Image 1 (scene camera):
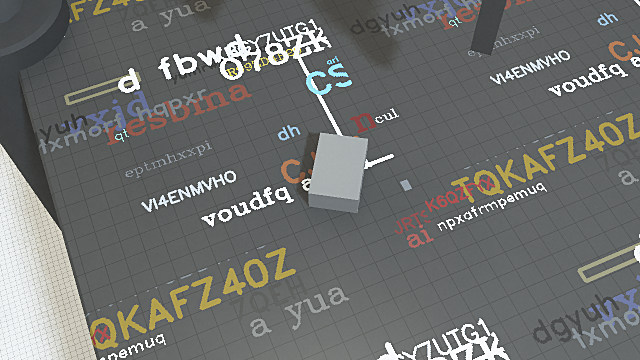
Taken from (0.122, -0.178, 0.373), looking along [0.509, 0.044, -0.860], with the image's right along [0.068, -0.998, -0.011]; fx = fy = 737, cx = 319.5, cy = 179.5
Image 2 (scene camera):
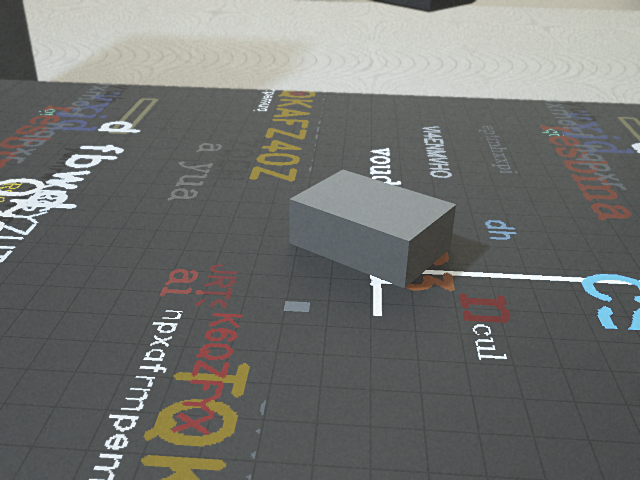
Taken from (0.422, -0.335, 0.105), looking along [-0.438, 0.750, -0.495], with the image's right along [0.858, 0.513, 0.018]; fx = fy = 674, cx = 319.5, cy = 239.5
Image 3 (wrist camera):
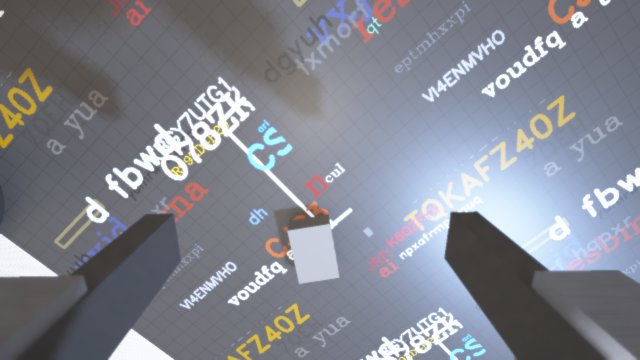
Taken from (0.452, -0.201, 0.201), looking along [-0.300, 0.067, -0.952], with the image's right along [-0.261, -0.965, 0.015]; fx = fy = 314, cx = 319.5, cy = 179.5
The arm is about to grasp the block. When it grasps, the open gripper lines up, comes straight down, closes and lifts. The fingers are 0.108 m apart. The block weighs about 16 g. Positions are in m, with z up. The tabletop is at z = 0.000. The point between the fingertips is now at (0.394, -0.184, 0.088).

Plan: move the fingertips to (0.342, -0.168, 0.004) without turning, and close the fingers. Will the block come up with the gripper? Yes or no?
Yes

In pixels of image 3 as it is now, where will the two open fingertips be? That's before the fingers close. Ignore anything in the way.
(235, 249) and (387, 248)

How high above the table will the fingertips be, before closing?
0.004 m
